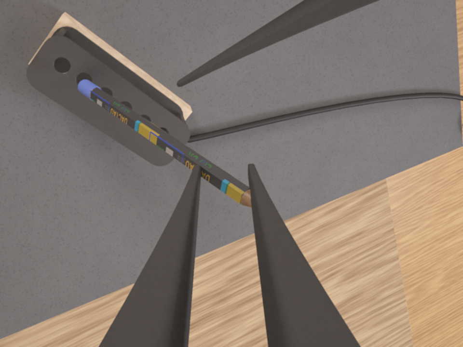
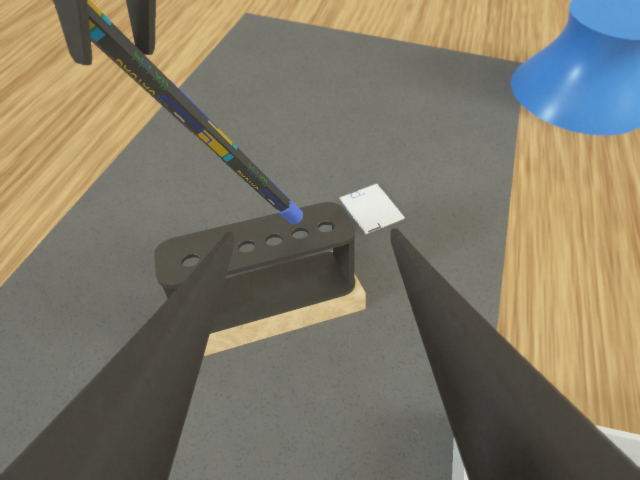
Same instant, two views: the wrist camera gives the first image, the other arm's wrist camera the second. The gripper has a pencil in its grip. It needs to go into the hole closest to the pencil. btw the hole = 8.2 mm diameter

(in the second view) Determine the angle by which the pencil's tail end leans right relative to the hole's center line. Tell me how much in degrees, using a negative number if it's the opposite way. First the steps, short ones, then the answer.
Leading end at (296, 217)
50 mm back along its center line: (236, 160)
If it were straight, that would be at (286, 118)
The difference has a component of 52.6 px left
At about 2.61 px/mm, that's 52.6 / 2.61 = 20.2 mm
Its tail end leans asin(20.2 / 50) = 24° that way, so its leading end points right
Answer: -24

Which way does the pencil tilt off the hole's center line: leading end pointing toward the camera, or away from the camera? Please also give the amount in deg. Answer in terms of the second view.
21° away

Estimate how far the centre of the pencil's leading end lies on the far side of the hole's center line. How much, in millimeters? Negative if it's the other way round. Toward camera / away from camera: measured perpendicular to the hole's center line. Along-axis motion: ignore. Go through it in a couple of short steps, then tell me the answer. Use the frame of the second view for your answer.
The second view: leading end at (296, 217), hole at (300, 232)
The first view: leading end at (83, 86), hole at (83, 80)
Let g be the gap along the axis, d the offset away from the second view's camera, and s the offset to the right in the second view
s ≈ -0.8 mm
In the second view it looks 7.2 mm out along the axis: 0.77 g + 0.64 d = 7.2
In the first view it looks 2.6 mm out along the axis: 0.26 g + 0.85 d - 0.45 s = 2.6
Solving: g = 9.6 mm, d = -0.3 mm
Answer: -0.3
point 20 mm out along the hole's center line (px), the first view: (80, 90)
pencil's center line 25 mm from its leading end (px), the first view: (107, 102)
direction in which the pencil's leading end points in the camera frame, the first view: [-0.67, -0.44, 0.60]
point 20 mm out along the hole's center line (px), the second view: (296, 198)
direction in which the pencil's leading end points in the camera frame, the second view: [0.41, 0.39, 0.82]
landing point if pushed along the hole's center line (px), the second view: (298, 233)
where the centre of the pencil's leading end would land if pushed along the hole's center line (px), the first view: (85, 81)
